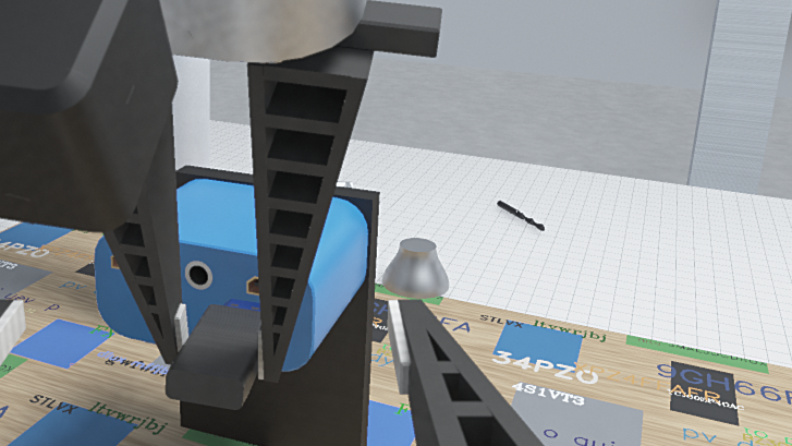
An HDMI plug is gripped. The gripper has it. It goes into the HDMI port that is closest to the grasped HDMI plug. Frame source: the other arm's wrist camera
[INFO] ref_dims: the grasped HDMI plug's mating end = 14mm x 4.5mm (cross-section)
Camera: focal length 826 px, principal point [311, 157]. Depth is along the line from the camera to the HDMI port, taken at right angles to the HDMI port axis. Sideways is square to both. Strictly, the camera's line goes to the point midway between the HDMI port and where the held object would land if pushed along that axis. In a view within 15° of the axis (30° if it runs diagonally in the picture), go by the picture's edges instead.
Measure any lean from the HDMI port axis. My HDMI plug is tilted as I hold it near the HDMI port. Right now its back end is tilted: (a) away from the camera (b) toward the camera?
b

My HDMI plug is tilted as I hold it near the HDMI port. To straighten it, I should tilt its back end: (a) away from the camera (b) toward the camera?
a

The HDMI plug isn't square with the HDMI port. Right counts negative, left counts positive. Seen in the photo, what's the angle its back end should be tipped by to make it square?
7°

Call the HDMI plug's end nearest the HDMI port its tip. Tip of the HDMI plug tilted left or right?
Left

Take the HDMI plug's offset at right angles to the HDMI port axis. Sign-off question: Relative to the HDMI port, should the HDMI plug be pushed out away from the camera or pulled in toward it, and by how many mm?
In toward the camera, 1 mm

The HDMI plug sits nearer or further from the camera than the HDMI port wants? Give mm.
Further, 1 mm.

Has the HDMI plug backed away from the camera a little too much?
Yes

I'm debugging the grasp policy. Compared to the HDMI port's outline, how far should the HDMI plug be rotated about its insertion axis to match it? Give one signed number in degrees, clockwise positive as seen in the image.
-4°

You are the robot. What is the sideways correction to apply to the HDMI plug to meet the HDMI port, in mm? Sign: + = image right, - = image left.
+1 mm

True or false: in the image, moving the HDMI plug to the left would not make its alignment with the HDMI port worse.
False

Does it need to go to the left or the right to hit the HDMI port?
right
